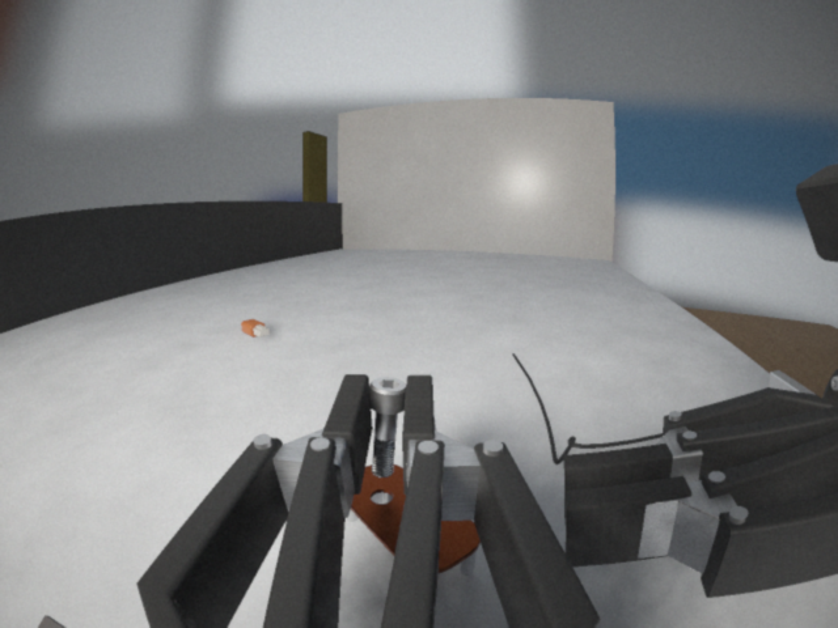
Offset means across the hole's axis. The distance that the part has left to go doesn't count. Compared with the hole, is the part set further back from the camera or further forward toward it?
Further back

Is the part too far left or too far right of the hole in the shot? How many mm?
Right, 1 mm

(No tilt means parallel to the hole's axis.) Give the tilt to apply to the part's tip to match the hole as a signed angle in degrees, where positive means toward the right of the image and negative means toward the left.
+6°
